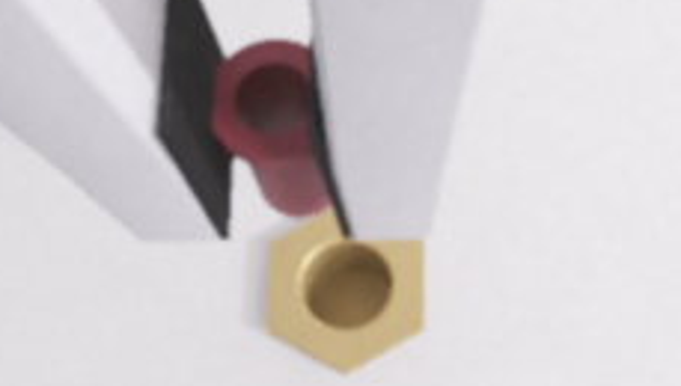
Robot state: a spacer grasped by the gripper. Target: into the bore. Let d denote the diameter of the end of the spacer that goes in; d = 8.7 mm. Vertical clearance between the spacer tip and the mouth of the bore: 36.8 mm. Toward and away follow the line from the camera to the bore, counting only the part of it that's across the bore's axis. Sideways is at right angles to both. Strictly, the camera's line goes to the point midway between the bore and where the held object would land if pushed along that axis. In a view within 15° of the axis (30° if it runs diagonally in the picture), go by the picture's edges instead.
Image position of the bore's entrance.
(346, 283)
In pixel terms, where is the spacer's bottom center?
(300, 177)
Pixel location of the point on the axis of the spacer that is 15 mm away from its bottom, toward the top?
(280, 117)
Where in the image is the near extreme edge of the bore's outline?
(360, 325)
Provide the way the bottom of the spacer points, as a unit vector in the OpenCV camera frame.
[-0.01, 0.37, 0.93]
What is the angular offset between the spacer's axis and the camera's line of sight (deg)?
22°
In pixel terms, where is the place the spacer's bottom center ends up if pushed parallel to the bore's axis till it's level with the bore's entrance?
(337, 284)
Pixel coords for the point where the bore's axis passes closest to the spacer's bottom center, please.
(311, 176)
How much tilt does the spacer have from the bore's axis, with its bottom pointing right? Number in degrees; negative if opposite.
0
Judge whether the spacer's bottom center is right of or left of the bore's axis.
left
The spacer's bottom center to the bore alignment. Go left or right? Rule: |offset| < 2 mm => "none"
none
